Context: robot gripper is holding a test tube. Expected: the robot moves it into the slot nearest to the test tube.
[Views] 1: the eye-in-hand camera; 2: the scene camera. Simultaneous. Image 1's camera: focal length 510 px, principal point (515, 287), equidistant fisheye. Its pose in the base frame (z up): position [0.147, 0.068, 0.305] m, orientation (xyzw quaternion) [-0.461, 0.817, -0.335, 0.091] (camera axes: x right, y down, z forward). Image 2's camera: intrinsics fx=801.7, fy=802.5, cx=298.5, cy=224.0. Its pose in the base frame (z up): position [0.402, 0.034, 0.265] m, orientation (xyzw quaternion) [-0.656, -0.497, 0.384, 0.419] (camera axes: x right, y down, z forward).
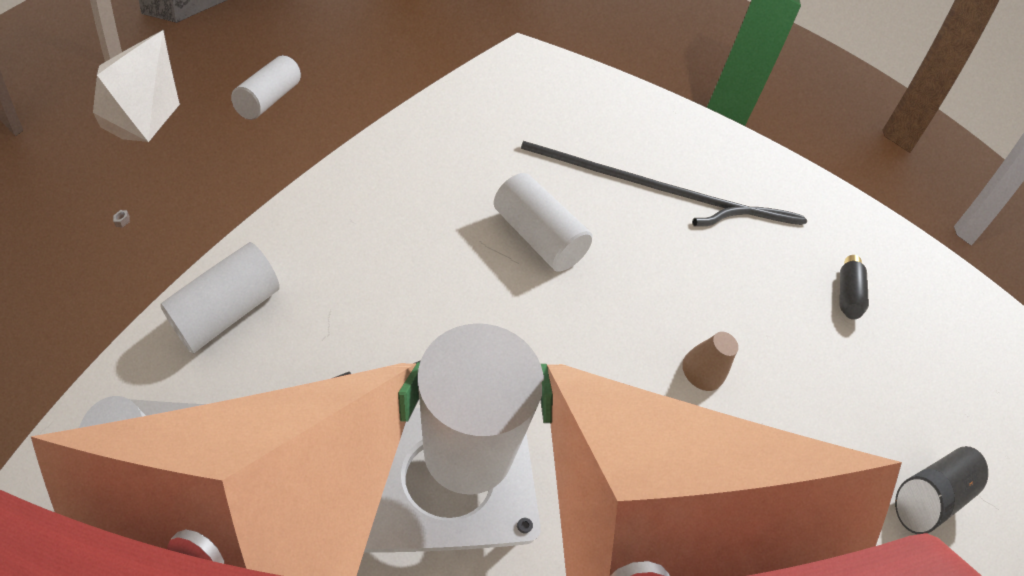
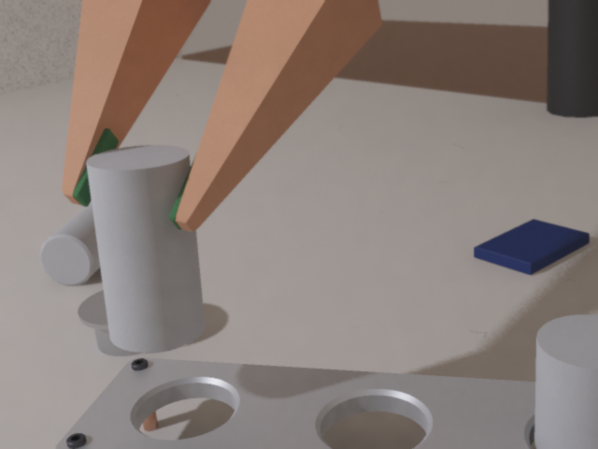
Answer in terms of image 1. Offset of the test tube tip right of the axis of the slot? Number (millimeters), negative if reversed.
5.1

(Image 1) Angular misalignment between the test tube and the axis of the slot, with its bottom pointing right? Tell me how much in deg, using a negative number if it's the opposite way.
1

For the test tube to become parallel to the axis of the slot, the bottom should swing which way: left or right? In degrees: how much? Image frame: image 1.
1° left

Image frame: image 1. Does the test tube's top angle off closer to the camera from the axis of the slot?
Yes

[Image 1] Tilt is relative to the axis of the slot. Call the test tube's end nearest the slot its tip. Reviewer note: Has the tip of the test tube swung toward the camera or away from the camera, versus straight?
The tip has swung 3° away from the camera.

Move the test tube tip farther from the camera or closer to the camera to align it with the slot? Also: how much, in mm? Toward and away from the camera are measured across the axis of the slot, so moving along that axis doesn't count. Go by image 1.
0.8 mm closer

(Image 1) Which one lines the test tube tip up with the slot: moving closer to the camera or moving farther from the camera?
Closer
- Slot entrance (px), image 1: (448, 475)
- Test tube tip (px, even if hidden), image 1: (468, 452)
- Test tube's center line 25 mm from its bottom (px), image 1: (473, 423)
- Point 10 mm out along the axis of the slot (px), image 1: (449, 466)
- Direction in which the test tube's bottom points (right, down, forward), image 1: [-0.13, 0.60, 0.79]
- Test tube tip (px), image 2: (158, 333)
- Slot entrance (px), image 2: (185, 406)
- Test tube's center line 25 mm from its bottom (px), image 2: (149, 253)
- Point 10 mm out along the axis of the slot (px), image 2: (180, 377)
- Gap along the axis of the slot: 24.4 mm
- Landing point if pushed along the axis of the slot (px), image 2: (170, 404)
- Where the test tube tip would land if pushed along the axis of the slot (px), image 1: (462, 476)

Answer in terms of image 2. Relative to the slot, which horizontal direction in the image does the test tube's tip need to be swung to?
Right

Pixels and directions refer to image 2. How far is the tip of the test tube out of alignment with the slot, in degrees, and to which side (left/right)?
3 degrees, left

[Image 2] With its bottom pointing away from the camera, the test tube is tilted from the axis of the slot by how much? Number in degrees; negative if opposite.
-1
